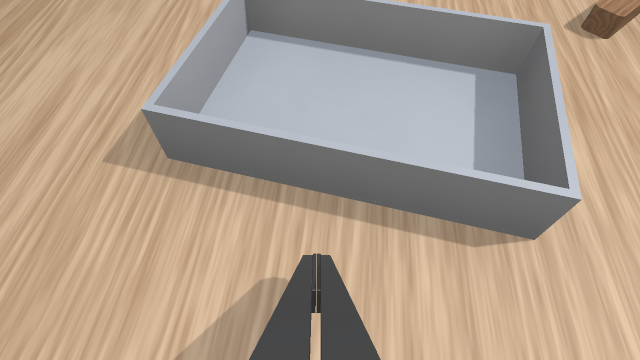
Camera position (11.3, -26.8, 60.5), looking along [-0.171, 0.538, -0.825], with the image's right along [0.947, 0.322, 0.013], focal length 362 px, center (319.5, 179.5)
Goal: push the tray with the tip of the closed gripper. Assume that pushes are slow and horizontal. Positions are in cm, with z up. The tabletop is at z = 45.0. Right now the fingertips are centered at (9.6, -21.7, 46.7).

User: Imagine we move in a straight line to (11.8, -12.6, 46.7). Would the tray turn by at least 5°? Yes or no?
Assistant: Yes

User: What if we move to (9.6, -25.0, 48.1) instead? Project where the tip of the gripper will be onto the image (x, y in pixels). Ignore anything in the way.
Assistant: (282, 341)

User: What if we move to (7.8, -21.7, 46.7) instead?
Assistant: (272, 248)

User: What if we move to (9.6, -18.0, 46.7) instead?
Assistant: (343, 189)
